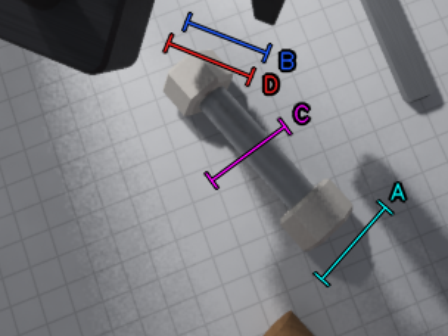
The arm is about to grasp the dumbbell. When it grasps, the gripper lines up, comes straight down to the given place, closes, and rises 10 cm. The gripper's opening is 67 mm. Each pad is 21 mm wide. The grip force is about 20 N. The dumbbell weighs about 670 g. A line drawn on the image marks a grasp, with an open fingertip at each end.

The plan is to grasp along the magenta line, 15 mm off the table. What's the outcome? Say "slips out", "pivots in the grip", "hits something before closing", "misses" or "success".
success
